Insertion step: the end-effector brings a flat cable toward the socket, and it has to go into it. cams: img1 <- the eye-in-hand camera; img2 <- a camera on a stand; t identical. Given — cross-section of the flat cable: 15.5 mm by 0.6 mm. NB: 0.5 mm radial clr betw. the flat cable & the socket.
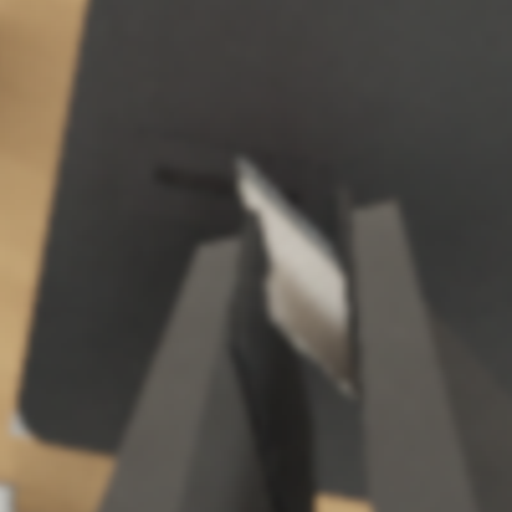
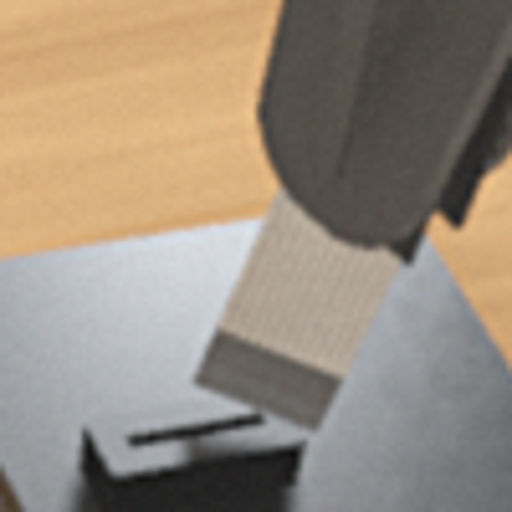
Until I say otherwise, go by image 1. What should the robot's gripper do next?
Tilt the flat cable's tail end 3° to the left and 11° toward the top of the picture, pivoting on its tip. Twist it 35° anticlockwise, as seen from its tail end. Move the flat cable 0.0066 m to the left and 0.0017 m toward the top of the picture. Then guide it straight in.

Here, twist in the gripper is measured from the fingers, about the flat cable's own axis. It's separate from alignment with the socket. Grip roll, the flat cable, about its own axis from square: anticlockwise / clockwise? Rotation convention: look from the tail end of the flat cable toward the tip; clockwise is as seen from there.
anticlockwise

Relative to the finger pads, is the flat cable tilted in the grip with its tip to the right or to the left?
left
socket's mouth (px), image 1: x=227, y=188
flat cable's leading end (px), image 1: x=284, y=204
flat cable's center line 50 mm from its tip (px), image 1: x=331, y=354
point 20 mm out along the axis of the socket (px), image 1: x=226, y=198
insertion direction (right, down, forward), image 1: [-0.05, -0.13, 0.99]
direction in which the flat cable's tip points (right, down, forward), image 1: [-0.09, -0.32, 0.94]
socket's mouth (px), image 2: x=196, y=429
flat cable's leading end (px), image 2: x=254, y=407
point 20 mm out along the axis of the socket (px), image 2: x=221, y=296
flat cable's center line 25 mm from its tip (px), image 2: x=320, y=265
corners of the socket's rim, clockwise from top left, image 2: x=127, y=436, x=259, y=413, x=265, y=423, x=132, y=446
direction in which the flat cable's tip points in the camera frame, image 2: [-0.34, 0.50, 0.80]
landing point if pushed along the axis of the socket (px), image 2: x=251, y=422
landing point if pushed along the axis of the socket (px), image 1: x=283, y=202

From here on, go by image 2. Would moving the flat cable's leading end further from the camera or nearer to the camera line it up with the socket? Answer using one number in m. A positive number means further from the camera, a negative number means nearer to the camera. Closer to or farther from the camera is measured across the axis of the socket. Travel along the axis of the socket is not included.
-0.0031

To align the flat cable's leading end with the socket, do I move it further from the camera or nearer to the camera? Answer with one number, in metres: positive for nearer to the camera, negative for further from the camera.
0.0031
